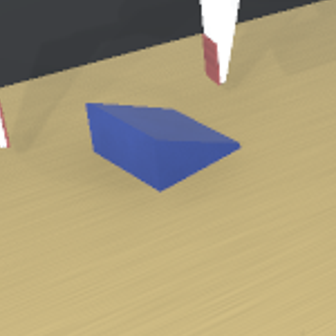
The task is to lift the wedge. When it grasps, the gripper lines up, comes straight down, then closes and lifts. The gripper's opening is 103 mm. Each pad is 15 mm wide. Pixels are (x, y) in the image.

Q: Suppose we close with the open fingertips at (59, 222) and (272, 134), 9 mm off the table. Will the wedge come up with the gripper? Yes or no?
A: No
